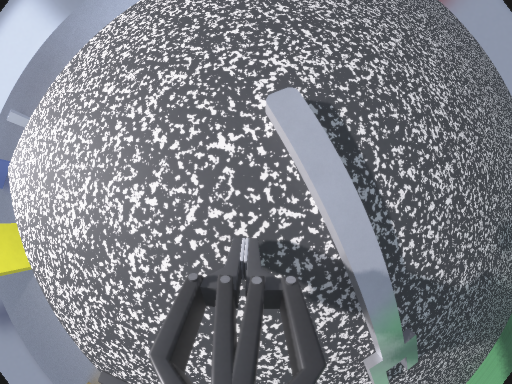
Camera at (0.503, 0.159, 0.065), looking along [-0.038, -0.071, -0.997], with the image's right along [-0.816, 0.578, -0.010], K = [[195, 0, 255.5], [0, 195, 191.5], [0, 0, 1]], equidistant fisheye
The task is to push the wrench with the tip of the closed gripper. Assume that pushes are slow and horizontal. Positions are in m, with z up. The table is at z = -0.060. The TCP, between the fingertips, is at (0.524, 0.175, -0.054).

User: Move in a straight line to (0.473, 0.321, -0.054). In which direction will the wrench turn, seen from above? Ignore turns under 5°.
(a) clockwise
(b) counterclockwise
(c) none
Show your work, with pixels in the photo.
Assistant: The push goes from (246, 247) to (391, 333).
In the photo, it goes mostly right.
The center of mass is at (374, 293).
The push's line passes below the center of mass.
Pushing right, below the center of mass, turns it counterclockwise.
Answer: b

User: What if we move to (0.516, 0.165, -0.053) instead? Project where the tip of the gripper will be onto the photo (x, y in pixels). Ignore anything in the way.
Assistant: (246, 227)

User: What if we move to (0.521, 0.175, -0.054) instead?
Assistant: (249, 245)
